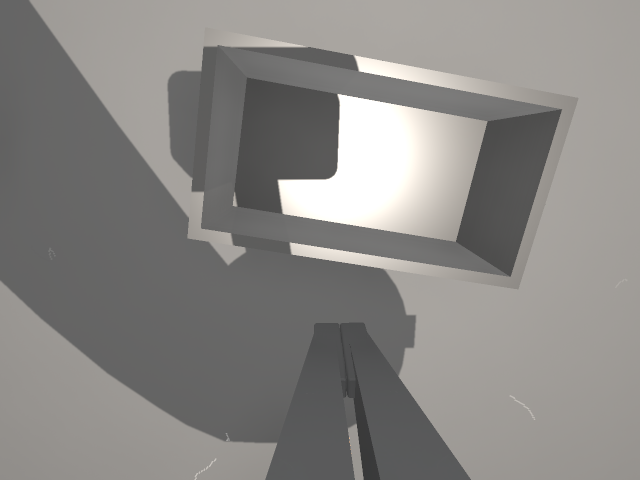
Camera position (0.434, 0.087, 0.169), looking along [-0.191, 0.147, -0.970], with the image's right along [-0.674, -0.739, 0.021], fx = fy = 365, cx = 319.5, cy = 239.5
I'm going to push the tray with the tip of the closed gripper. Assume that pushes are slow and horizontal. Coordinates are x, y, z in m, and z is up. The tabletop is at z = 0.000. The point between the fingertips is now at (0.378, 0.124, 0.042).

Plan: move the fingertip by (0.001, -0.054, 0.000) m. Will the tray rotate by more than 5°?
Yes.

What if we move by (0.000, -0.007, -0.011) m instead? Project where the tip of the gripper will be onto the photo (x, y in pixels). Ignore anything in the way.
(351, 306)

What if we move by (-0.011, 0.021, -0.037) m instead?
(317, 335)
